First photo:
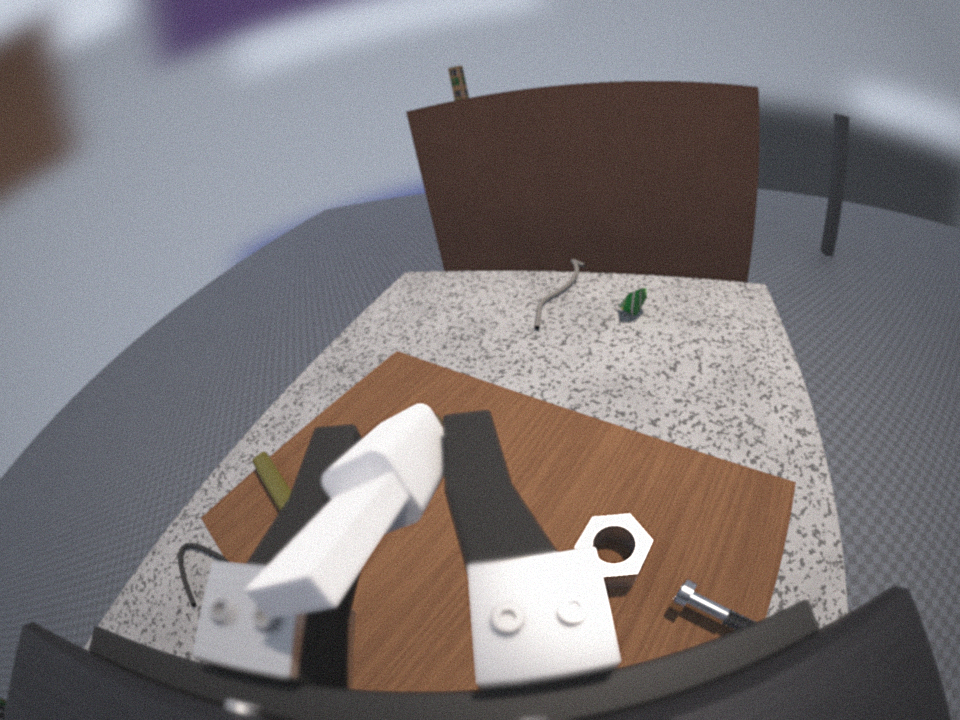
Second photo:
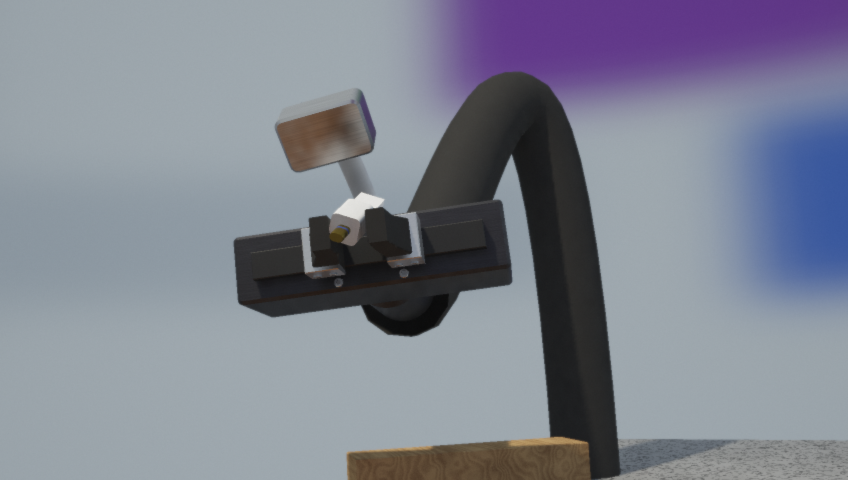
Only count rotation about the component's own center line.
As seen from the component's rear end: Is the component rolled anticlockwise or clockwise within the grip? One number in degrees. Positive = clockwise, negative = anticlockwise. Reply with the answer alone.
-23
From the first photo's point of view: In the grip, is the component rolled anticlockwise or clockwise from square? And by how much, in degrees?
23 degrees anticlockwise
